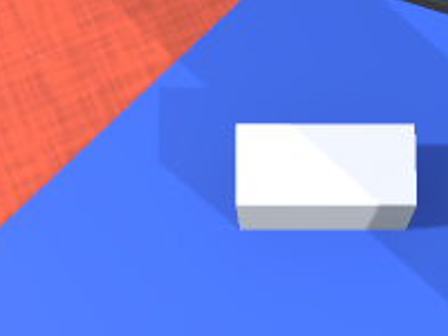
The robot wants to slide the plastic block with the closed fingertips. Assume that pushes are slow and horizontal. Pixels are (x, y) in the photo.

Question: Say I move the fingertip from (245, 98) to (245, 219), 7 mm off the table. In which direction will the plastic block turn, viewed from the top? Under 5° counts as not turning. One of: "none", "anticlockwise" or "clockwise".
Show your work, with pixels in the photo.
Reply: In the photo, it goes mostly down.
The center of mass is at (324, 179). Projected to the push's height, it's at (322, 188).
The push's line passes left of the center of mass.
Pushing down, left of the center of mass, turns it counterclockwise.
Answer: anticlockwise
